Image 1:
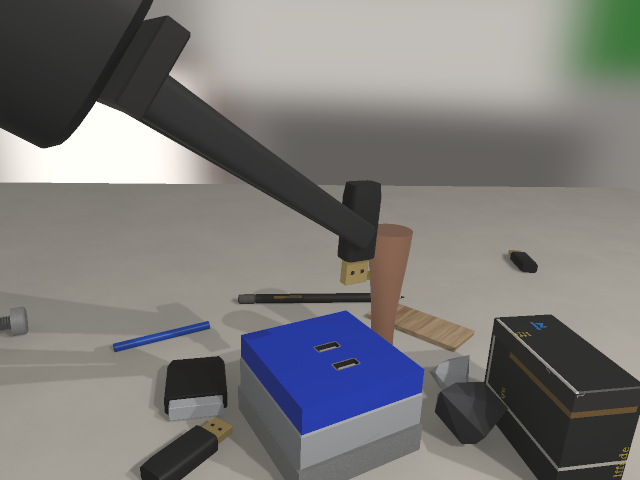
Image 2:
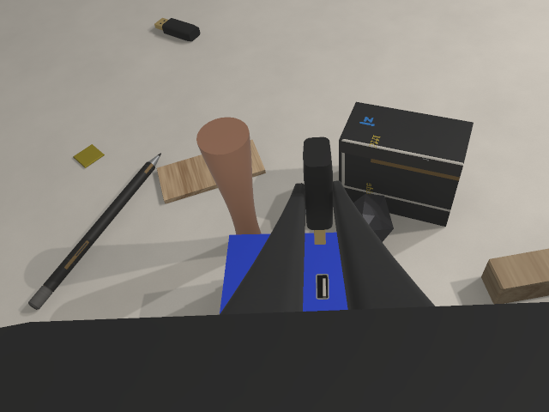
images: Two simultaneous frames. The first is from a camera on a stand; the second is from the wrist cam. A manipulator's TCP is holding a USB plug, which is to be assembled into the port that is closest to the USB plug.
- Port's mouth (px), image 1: (346, 364)
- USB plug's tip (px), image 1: (353, 281)
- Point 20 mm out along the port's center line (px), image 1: (348, 327)
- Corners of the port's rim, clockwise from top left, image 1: (332, 364), (354, 358), (359, 363), (337, 369)
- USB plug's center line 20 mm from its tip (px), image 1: (357, 240)
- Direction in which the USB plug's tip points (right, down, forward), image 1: [-0.08, 0.95, 0.32]
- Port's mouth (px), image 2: (322, 286)
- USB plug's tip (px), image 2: (319, 233)
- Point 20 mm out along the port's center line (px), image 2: (321, 264)
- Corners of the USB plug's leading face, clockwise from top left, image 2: (313, 221), (324, 221), (325, 244), (314, 245)
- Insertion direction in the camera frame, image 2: [0.11, 0.61, 0.78]
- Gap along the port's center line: 42.8 mm
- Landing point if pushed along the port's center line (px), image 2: (322, 284)
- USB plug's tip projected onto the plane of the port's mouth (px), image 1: (348, 363)
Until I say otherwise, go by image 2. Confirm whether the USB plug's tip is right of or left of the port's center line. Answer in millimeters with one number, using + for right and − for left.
+0.2
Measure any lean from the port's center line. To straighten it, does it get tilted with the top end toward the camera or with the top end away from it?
Top toward
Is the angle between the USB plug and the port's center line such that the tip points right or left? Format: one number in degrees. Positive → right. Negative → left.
-1
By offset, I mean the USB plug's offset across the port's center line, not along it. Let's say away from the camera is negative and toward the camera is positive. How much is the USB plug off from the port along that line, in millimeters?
-1.2 mm
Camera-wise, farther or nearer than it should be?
Farther
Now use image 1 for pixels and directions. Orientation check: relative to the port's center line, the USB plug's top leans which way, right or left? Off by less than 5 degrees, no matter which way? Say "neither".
neither
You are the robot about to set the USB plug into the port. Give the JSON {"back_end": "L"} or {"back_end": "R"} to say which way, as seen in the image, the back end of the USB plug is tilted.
{"back_end": "R"}
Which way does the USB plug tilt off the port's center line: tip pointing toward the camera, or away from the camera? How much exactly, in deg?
0 degrees
